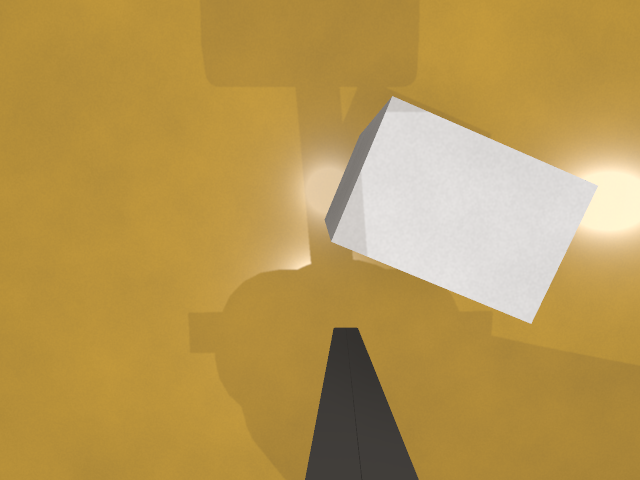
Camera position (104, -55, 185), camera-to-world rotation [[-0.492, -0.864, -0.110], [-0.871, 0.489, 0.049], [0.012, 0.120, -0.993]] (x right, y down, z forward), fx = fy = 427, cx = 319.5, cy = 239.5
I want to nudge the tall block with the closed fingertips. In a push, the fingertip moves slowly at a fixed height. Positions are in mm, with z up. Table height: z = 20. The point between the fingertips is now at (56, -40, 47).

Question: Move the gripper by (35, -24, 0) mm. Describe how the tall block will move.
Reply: It slides, and turns clockwise by about 20° (seen from above).

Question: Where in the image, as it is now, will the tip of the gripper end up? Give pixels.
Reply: (356, 209)

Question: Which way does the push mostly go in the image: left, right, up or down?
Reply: up

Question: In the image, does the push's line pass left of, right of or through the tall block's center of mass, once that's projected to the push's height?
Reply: Left of it
